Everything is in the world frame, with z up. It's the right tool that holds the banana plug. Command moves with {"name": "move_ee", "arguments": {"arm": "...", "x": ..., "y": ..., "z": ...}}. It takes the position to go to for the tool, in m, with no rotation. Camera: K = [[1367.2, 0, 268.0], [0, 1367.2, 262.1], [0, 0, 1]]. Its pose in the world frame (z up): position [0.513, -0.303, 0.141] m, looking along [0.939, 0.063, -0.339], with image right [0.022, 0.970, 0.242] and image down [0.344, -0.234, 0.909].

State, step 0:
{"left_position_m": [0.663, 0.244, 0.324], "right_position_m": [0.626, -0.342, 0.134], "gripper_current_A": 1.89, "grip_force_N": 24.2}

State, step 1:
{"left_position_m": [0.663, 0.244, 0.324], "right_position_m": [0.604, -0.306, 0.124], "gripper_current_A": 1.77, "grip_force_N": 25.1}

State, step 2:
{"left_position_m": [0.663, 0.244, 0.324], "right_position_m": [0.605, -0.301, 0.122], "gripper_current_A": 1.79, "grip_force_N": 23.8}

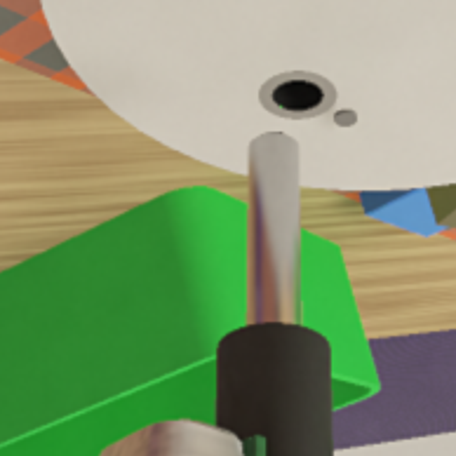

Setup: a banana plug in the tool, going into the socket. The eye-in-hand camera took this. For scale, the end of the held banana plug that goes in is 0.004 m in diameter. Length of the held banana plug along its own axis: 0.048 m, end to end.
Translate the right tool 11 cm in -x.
{"name": "move_ee", "arguments": {"arm": "right", "x": 0.495, "y": -0.301, "z": 0.122}}
